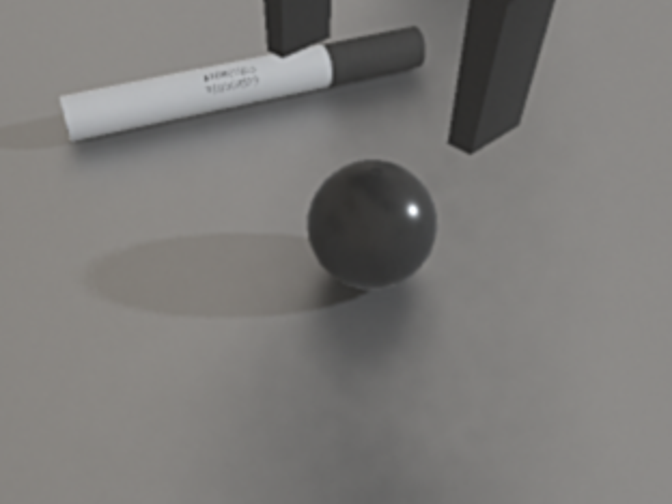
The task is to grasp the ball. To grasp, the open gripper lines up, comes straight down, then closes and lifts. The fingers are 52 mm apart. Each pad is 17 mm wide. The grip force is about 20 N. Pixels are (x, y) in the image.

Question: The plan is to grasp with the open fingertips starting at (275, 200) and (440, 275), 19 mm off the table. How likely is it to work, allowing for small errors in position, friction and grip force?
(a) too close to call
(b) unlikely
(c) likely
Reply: c
